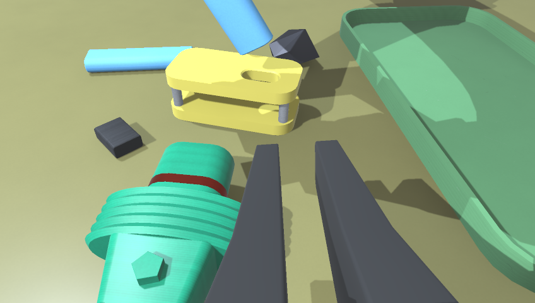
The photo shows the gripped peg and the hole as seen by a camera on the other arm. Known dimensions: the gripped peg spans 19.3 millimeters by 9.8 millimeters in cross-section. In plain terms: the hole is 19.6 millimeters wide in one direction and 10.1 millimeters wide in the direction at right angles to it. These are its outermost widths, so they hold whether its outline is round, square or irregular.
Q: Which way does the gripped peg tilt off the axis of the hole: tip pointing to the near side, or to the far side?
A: near side
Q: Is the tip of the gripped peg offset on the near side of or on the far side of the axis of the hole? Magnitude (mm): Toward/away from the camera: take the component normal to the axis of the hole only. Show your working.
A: Tip at (256, 45), hole at (260, 75)
Gap along the axis ≈ 16.9 mm
Pushed straight in, it lands at (256, 76)
Its miss has a component of 1.6 px to the near side
Scale that way ≈ 1.01 px/mm
Offset = 1.6 / 1.01 = 1.6 mm
Final answer: 1.6 mm to the near side
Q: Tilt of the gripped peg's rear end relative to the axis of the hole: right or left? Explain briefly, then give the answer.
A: Tip at (256, 45)
20 mm back along its center line: (233, 8)
If it were straight, that would be at (256, 3)
The difference has a component of 23.9 px left
At about 2.24 px/mm, that's 23.9 / 2.24 = 10.7 mm
Its rear end leans asin(10.7 / 20) = 32° that way, so its tip points right
Final answer: left
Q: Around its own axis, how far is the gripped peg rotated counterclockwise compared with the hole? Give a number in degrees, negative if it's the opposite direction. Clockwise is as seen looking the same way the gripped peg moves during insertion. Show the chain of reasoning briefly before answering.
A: Across its tip, its midline runs from (241, 52) to (272, 38)
Matched to the hole, that would run from (241, 53) to (272, 38)
So it's rolled about 2° clockwise
Final answer: -2
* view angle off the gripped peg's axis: 74°
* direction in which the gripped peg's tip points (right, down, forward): [0.52, 0.69, 0.51]
